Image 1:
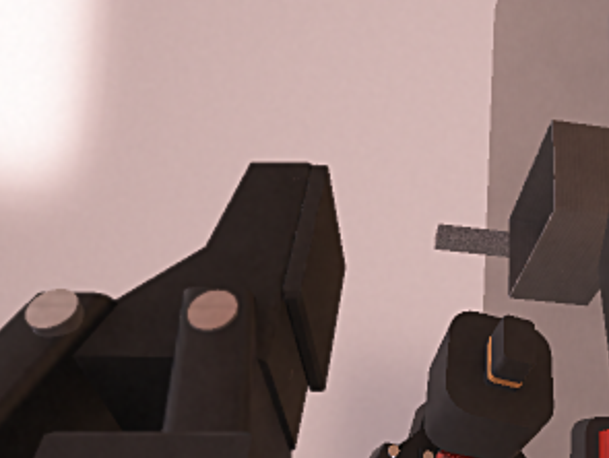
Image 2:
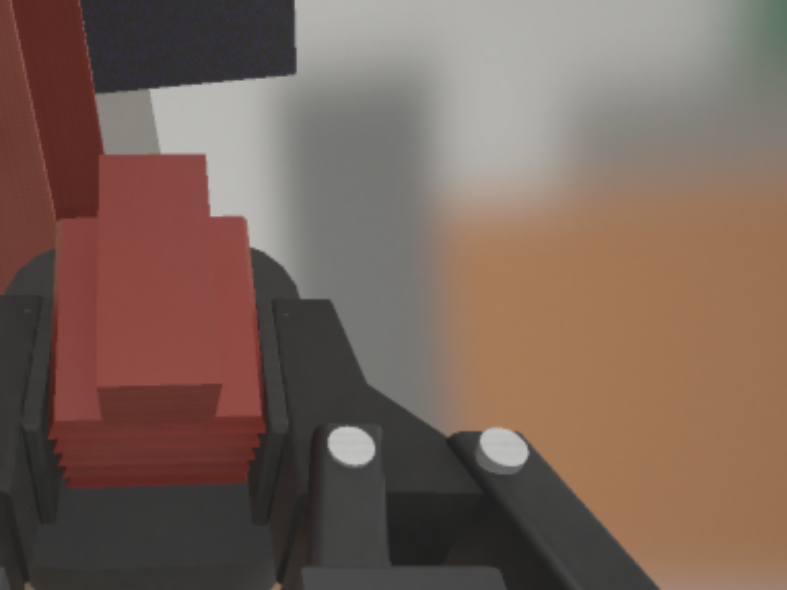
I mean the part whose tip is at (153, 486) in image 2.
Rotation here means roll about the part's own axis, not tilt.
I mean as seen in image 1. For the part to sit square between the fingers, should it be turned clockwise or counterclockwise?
counterclockwise
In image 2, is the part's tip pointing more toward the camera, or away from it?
away
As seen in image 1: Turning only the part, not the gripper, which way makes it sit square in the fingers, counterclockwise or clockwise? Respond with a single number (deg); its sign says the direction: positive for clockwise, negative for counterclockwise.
-2
